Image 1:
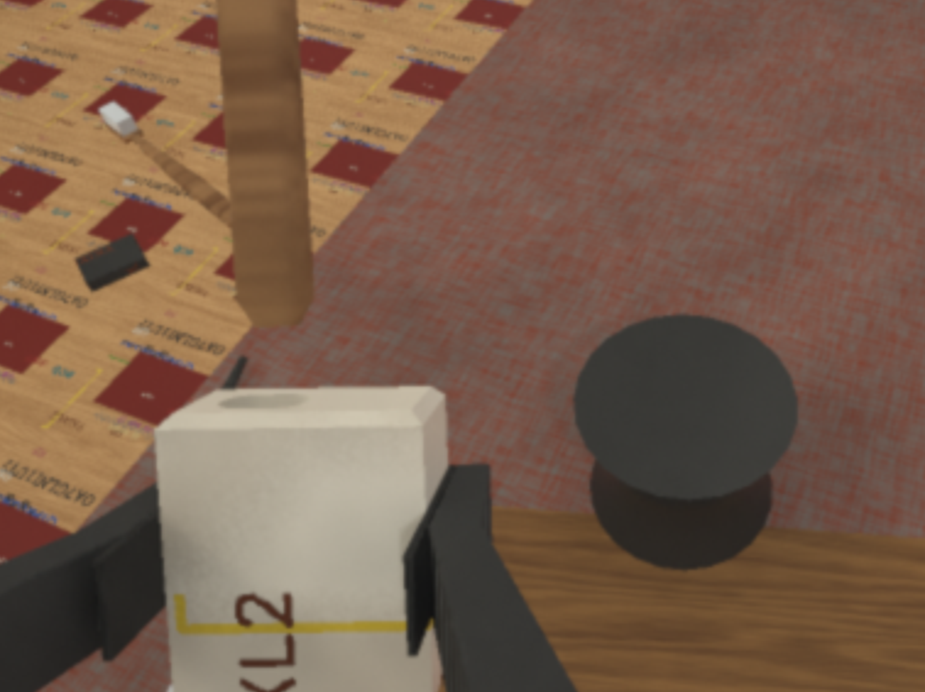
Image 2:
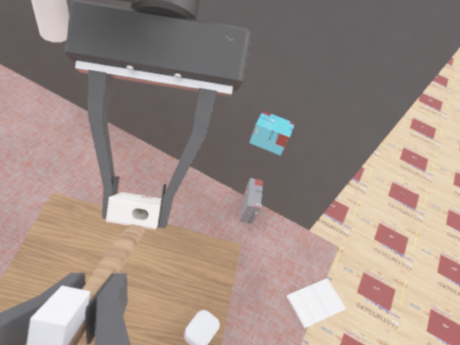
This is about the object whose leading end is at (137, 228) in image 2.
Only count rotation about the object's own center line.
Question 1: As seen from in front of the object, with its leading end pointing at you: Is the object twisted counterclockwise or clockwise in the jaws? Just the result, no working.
counterclockwise

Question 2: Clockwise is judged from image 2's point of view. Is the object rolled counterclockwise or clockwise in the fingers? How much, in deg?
clockwise, 12°
